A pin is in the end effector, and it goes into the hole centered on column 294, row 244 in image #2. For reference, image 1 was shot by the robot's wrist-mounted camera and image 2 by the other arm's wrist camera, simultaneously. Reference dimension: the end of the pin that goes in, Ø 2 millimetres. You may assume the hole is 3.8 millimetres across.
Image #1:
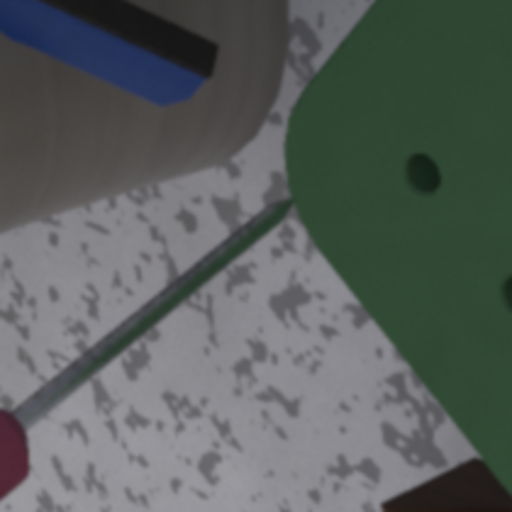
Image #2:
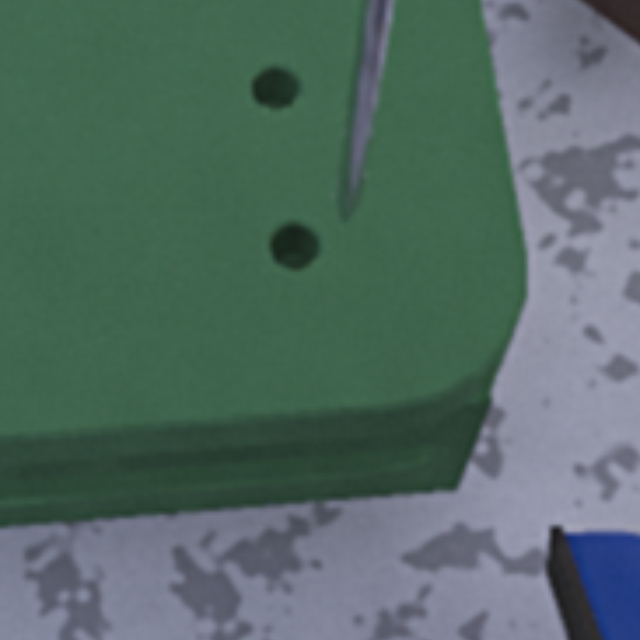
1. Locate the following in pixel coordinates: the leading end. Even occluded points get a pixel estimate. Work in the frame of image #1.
(294, 197)
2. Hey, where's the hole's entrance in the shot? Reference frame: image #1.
(421, 174)
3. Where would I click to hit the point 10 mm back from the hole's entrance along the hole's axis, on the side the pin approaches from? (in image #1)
(351, 215)
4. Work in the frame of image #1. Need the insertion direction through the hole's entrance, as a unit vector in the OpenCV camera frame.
[0.71, -0.40, 0.57]
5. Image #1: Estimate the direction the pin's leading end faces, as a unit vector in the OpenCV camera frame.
[0.64, -0.51, 0.57]
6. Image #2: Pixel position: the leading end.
(344, 222)
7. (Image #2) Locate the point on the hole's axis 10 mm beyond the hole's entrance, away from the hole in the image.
(302, 182)
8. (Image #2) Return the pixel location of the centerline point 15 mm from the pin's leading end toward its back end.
(364, 86)
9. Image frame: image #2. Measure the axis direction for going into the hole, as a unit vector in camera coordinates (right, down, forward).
[0.00, 0.43, 0.91]
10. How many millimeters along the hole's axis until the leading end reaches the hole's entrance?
11.8 mm
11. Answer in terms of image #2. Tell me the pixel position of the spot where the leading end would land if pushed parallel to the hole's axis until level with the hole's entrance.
(332, 294)
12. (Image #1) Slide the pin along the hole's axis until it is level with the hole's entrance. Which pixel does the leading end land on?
(378, 151)
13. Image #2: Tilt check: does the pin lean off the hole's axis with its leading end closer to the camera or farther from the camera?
closer
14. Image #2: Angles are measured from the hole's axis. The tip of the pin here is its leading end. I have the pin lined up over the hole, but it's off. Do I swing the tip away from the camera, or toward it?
Away from the camera.
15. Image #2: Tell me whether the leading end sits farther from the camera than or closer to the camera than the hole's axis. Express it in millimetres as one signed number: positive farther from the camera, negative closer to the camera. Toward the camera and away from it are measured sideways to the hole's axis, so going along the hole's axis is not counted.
-3.7
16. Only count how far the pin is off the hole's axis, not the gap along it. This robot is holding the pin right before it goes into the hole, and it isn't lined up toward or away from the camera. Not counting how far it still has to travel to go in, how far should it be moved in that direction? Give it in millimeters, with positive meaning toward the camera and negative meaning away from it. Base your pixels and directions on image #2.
-3.7 mm
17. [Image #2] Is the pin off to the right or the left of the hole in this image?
The right
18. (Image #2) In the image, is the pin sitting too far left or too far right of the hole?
Right
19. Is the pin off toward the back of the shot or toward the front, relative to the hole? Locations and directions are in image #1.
Toward the back
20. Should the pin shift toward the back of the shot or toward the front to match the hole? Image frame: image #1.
Toward the front
